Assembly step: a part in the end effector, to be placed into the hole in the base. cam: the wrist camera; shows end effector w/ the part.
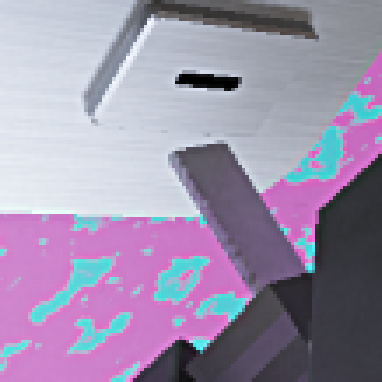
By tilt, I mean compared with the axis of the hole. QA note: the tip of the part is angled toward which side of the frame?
Left

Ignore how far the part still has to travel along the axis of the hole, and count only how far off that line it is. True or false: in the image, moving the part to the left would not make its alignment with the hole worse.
False

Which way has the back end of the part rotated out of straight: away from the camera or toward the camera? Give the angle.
Away from the camera, 15°

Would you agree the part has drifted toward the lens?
Yes
